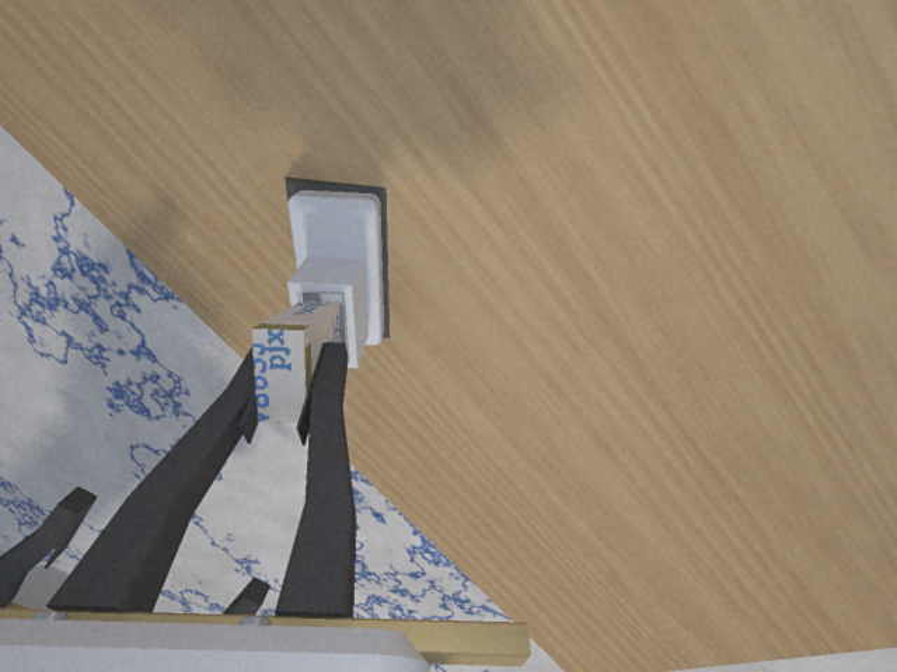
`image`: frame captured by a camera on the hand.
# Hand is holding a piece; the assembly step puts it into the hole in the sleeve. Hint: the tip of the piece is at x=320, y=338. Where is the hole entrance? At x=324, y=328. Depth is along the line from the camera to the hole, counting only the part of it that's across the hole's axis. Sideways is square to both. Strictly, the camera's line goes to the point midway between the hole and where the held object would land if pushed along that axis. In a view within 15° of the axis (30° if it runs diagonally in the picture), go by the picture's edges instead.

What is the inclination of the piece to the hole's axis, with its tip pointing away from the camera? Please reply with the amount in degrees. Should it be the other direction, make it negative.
14
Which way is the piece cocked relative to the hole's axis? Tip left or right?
Right
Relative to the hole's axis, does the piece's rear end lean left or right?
Left
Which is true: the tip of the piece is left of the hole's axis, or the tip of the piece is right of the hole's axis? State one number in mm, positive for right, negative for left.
1
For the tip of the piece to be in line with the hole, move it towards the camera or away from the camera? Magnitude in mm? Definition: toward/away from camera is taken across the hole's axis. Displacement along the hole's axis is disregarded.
1 mm towards
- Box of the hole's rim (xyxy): [300, 294, 346, 359]
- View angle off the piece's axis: 21°
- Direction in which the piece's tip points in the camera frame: [-0.02, -0.25, 0.97]
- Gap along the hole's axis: 6 mm
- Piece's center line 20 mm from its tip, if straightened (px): x=306, y=367
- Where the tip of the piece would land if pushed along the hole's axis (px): x=324, y=330
